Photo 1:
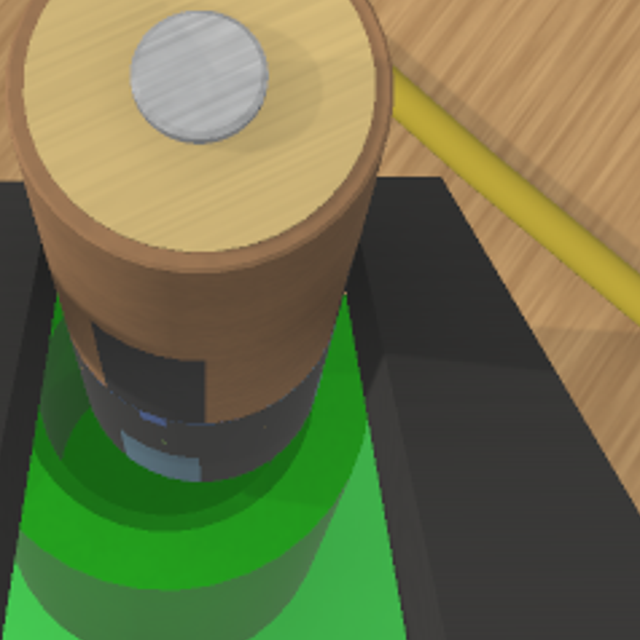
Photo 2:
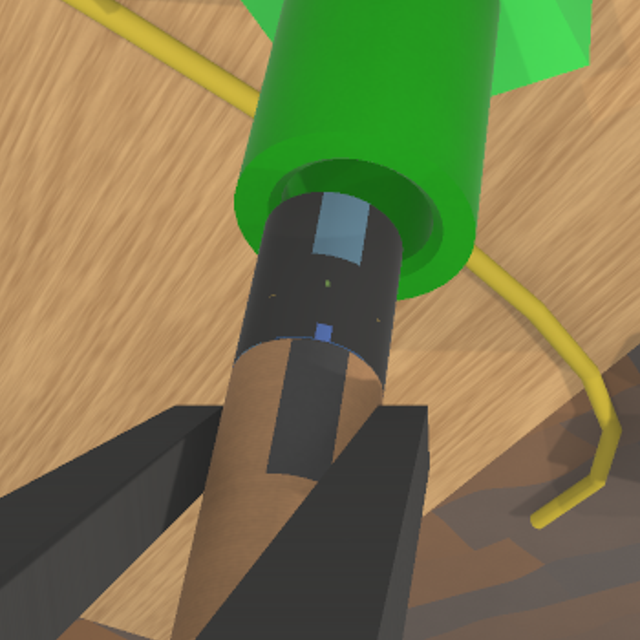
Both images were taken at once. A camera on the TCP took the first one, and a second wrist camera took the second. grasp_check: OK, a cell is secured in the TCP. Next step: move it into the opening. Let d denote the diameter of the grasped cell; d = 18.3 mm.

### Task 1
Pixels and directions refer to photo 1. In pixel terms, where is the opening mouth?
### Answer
x=166, y=381
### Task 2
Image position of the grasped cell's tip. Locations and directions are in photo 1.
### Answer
x=201, y=363
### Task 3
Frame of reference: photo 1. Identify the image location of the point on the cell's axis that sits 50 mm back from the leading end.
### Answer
x=200, y=175
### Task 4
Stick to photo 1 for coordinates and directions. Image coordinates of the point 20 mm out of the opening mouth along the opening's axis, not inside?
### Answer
x=168, y=310
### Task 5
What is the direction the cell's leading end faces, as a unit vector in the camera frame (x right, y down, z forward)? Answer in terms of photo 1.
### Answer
[0.00, 0.36, 0.93]
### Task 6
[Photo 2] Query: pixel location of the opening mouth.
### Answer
x=356, y=223
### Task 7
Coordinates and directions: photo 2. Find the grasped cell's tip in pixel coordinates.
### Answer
x=334, y=242
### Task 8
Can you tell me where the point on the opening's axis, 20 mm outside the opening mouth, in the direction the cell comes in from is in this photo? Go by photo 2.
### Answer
x=335, y=339
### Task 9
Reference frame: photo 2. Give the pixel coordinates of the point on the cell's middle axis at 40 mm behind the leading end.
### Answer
x=290, y=484
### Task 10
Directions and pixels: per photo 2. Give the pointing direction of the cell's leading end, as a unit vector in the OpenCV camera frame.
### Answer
[0.00, -0.79, 0.62]
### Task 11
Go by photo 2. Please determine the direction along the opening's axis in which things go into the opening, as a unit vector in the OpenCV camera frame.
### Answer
[0.02, -0.82, 0.58]
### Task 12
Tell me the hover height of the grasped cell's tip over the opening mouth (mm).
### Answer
2.8 mm
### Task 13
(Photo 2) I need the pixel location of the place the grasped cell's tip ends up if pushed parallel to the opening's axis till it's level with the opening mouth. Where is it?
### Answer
x=336, y=226
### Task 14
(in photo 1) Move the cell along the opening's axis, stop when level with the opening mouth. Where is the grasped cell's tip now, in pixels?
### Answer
x=201, y=372
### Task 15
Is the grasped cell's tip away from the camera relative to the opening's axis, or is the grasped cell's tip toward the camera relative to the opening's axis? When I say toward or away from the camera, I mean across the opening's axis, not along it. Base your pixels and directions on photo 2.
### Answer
Away
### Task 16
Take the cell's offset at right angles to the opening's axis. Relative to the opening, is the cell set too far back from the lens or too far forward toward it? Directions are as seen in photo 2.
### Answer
Too far back from the lens, 1.4 mm.
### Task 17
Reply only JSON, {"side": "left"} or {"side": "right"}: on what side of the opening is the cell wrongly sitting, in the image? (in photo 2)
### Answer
{"side": "left"}
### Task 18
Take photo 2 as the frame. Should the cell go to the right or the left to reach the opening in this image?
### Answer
The right
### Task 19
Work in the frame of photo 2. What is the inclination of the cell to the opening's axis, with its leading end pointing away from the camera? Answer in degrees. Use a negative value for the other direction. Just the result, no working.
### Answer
3.3
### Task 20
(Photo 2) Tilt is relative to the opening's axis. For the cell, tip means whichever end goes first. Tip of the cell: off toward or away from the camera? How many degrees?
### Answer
Away, 3.3°
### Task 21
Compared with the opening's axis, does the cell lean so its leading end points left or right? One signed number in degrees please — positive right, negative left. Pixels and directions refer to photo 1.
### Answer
1.3
